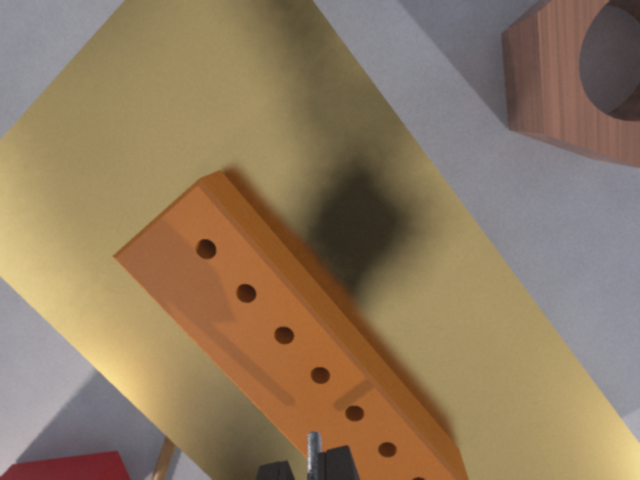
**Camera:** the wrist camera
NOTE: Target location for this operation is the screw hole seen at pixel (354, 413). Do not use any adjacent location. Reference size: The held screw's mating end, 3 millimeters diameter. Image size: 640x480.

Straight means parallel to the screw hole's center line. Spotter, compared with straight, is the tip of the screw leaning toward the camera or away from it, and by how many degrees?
Away from the camera, 2°

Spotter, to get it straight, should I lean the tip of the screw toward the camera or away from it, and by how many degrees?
Toward the camera, 2°

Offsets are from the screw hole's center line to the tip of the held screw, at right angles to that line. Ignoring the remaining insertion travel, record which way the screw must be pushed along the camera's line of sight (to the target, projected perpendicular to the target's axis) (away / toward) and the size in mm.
Toward, 4 mm

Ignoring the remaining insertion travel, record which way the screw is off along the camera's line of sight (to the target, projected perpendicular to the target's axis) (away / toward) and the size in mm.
Away, 4 mm

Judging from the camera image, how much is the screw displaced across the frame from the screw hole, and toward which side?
8 mm toward the left

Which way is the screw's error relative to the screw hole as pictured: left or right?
Left

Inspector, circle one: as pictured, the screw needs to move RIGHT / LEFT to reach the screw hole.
Right

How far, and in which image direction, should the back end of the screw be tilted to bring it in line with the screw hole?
6° to the left

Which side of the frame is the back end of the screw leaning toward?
Right
